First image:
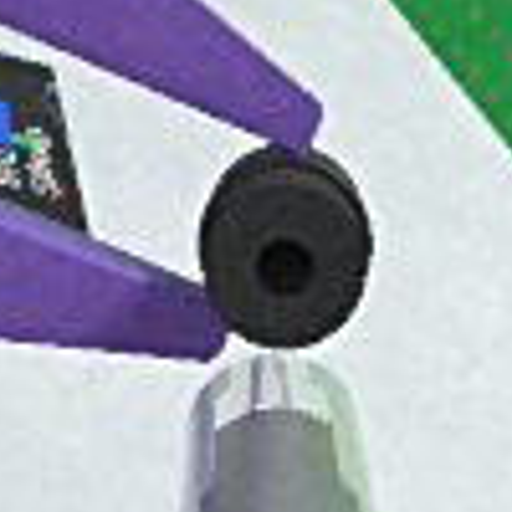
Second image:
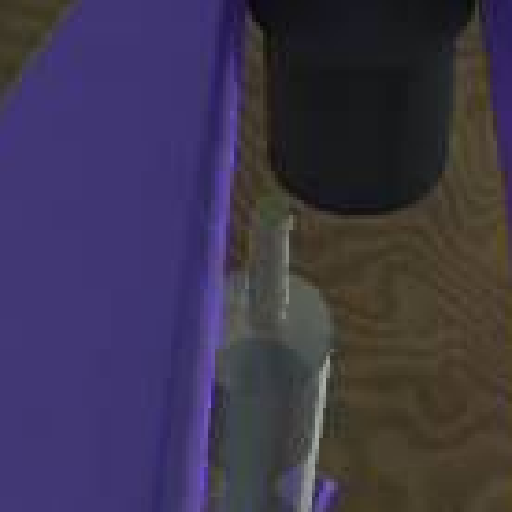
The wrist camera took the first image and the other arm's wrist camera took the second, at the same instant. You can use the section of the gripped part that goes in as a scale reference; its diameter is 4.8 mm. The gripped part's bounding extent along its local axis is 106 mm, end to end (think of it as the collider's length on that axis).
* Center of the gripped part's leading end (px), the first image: [269, 371]
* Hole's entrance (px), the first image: [284, 268]
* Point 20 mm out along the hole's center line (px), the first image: [284, 299]
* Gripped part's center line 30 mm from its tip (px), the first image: [276, 477]
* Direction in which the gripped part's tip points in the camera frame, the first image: [0.00, -0.37, 0.93]
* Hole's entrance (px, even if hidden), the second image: [357, 145]
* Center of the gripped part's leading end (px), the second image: [272, 209]
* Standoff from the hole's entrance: 1.11 cm
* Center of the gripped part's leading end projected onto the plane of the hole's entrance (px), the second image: [270, 129]
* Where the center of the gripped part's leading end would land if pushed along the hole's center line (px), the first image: [270, 349]

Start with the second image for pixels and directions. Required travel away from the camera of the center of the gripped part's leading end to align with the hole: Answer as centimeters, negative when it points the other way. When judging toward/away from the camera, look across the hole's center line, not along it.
-0.23

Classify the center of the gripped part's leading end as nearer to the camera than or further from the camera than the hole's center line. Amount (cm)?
Further, 0.23 cm

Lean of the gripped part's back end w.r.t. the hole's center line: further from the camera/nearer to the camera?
Further

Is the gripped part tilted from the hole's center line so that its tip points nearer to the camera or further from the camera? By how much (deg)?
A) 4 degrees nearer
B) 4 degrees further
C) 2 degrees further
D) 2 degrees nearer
A

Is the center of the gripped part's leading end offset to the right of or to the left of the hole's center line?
Left

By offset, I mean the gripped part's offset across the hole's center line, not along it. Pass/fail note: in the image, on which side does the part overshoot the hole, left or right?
Left

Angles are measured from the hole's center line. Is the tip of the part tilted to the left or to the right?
The tip is tilted to the right.

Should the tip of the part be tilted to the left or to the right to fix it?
The tip should be tilted to the left.

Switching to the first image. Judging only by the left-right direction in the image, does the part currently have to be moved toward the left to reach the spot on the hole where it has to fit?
No

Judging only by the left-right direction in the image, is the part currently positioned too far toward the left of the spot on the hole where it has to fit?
Yes
